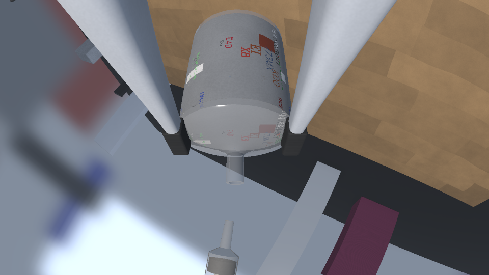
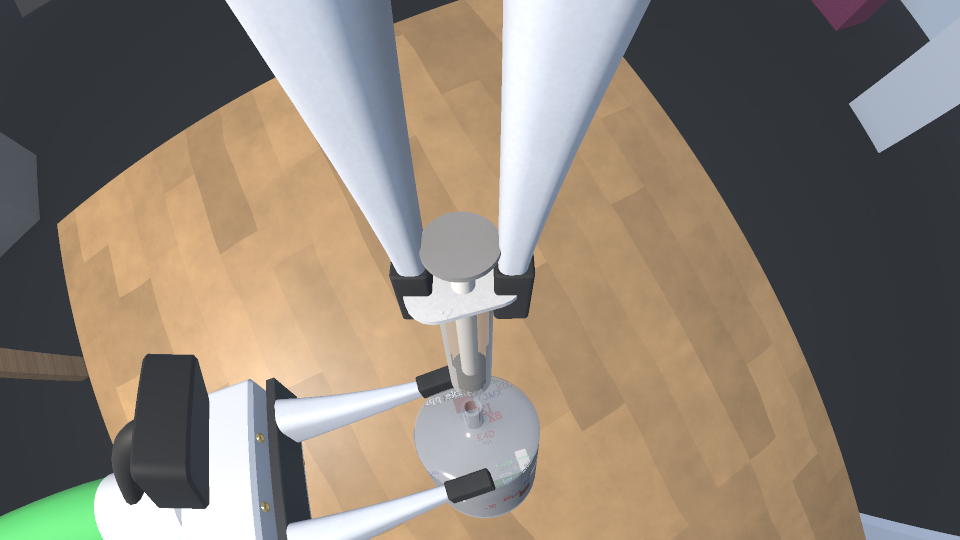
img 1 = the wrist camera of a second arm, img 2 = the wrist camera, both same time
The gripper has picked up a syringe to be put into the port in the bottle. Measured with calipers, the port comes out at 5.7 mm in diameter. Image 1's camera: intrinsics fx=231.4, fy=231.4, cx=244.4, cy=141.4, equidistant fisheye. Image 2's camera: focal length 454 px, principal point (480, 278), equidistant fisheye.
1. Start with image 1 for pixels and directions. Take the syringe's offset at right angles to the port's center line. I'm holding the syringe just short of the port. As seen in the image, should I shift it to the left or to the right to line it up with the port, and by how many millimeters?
To the right, 2 mm

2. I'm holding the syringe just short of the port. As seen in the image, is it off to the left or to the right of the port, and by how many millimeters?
To the left, 2 mm

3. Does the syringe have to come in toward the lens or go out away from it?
in

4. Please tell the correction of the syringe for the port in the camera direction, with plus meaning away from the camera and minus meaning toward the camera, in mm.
-1 mm

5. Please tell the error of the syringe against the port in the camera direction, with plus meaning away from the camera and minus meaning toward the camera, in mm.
+1 mm

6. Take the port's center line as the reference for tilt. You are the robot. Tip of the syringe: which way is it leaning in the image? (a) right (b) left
a

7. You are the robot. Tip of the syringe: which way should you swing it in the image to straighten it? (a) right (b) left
b

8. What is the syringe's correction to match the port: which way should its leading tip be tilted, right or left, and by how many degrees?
Left, 9 degrees
